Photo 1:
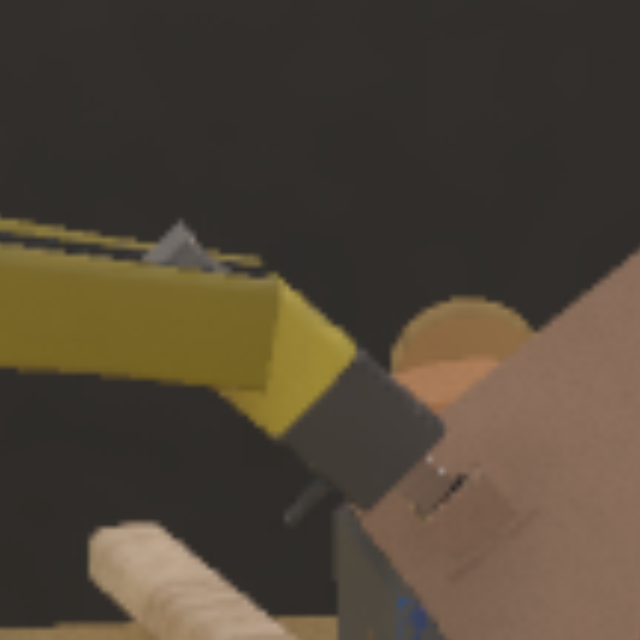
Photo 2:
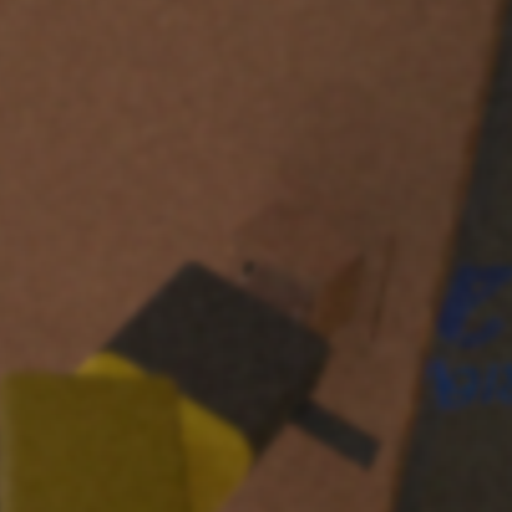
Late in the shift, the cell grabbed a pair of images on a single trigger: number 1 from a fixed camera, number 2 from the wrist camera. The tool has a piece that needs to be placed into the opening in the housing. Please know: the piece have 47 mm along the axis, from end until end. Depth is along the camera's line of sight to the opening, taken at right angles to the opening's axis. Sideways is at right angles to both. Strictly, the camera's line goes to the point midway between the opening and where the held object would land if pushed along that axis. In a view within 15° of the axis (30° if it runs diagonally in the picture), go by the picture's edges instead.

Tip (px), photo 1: (437, 494)
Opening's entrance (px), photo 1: (447, 490)
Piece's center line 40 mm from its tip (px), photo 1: (198, 292)
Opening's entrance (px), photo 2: (269, 293)
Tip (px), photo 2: (278, 293)
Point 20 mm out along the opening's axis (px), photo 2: (124, 408)
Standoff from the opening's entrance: 1 mm
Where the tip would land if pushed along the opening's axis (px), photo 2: (283, 289)
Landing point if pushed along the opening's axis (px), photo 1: (441, 498)
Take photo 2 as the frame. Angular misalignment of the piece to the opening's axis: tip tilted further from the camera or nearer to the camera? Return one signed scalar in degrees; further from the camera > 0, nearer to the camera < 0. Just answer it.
10
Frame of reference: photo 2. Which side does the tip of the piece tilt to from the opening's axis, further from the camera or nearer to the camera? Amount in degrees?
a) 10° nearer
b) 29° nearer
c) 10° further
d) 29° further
c
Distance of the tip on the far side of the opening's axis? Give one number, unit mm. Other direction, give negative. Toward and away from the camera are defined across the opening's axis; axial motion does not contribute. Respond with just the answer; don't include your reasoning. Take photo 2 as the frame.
-2
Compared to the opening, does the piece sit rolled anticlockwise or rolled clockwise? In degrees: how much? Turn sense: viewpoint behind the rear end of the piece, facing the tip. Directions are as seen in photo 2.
Hard to tell from this view: somewhere between 32° clockwise and 3° clockwise. A closer look or another angle would help.
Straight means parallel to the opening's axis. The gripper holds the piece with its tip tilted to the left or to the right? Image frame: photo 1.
The tip is tilted to the right.
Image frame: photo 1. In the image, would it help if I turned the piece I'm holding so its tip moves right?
No
